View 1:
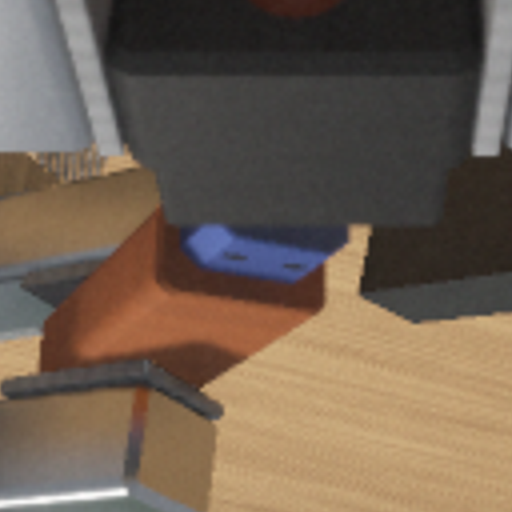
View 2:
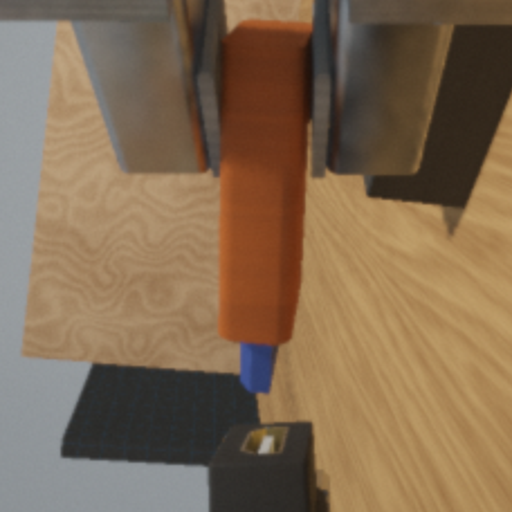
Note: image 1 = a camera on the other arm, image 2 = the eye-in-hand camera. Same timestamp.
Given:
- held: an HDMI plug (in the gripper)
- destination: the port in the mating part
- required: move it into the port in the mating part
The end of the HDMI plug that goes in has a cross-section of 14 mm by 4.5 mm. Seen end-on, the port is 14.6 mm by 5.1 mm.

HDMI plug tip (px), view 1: [285, 224]

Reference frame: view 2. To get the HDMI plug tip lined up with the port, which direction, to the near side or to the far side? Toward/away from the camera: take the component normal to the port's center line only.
Far side

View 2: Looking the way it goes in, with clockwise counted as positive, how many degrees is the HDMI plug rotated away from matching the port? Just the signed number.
+3

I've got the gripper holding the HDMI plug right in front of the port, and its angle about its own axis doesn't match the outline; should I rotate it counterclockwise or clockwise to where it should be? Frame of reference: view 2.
Rotate it 3° counterclockwise.
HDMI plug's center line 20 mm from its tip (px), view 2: [264, 239]
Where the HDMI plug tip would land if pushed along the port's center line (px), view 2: [264, 443]

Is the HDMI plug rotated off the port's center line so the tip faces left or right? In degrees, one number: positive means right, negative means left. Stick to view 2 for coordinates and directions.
-4

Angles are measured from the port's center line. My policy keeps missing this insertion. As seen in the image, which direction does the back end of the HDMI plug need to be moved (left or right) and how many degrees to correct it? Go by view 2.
Left, 4 degrees
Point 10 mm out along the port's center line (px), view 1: [307, 218]
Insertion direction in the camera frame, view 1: [0.00, -0.58, -0.81]
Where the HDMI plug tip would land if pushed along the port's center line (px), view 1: [280, 158]
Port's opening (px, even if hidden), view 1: [305, 159]
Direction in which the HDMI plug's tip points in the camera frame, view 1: [0.47, -0.41, -0.78]
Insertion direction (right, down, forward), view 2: [0.06, 0.98, -0.19]

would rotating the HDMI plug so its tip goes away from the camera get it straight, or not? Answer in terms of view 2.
no
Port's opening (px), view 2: [265, 440]
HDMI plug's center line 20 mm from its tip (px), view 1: [203, 289]
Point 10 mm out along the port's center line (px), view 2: [261, 368]
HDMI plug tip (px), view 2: [260, 362]
